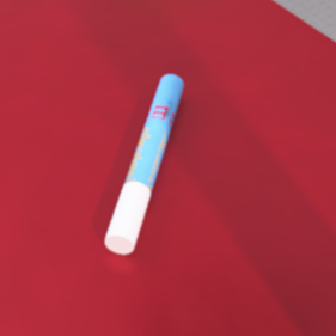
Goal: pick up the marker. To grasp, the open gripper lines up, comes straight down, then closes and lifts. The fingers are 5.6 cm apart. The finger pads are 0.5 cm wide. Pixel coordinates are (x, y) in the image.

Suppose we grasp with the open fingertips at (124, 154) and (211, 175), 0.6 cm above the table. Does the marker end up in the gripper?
Yes.
